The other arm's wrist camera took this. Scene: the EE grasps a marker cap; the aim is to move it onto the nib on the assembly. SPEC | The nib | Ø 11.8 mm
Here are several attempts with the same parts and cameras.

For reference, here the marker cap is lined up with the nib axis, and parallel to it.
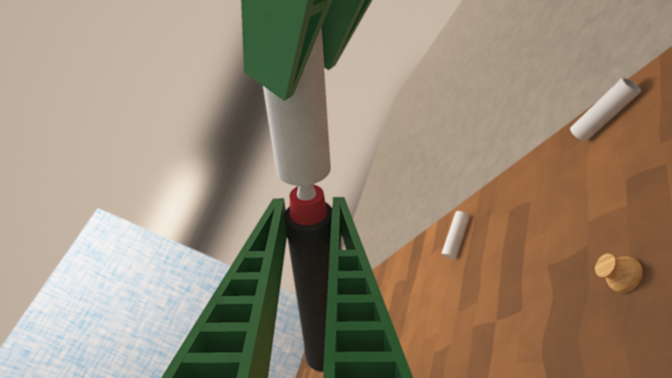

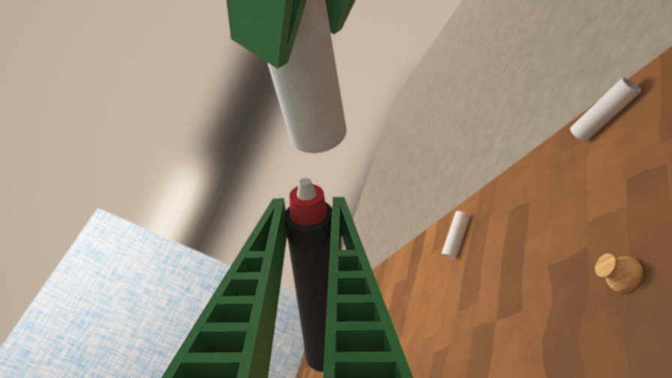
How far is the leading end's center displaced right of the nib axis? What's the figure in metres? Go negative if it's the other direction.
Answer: 0.0052

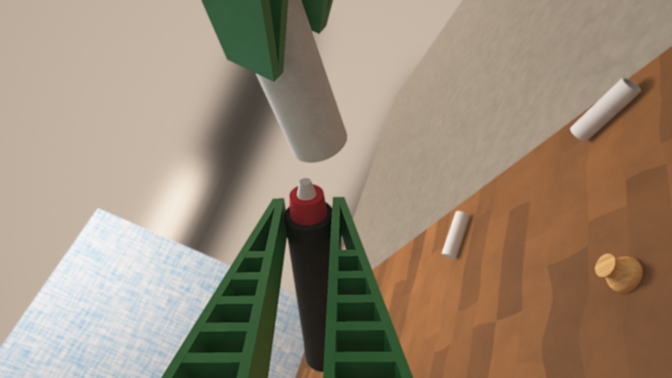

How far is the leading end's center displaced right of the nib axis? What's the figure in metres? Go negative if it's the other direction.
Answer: 0.0053

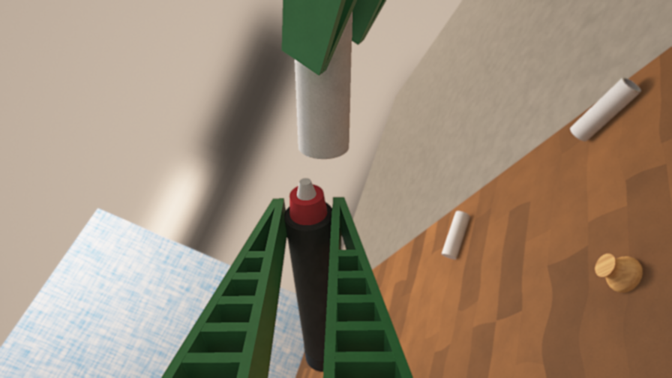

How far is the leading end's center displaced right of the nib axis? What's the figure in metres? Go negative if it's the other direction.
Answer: 0.0067
